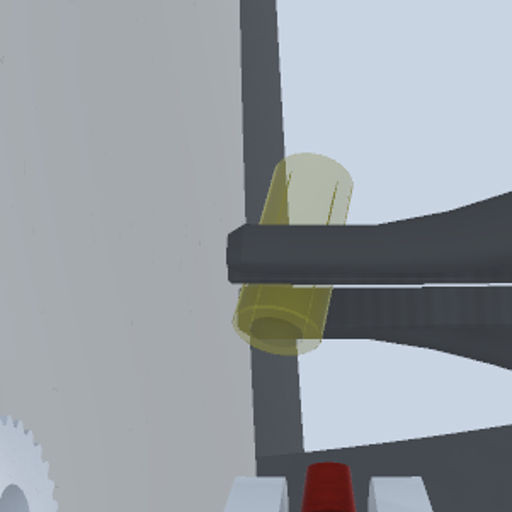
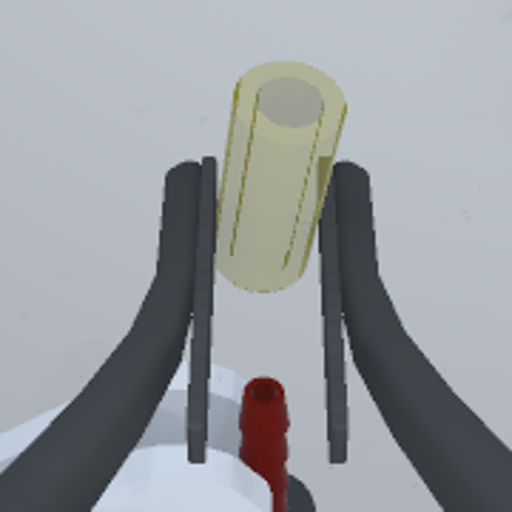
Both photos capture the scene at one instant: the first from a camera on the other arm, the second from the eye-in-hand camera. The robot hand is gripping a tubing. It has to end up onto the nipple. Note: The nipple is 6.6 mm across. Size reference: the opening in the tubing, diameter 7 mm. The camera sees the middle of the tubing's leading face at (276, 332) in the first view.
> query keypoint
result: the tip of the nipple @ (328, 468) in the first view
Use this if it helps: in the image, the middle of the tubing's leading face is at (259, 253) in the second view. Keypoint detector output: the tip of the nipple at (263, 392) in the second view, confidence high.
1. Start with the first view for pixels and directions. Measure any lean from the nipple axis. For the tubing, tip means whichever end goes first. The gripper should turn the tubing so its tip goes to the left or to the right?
So the tip goes to the right.
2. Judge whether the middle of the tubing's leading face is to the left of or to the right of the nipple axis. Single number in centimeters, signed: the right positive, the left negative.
-0.65
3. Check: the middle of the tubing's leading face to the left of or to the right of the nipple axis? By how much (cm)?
0.65 cm left
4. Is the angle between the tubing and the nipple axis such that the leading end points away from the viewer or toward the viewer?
Toward
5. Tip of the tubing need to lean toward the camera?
No
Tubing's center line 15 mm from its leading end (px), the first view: (298, 240)
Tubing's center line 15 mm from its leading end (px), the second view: (276, 171)
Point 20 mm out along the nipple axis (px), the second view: (263, 279)
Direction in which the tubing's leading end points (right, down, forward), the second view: [-0.12, 0.60, 0.79]
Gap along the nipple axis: 1.77 cm
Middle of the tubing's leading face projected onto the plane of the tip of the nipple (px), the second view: (260, 352)
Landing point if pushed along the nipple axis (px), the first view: (272, 466)
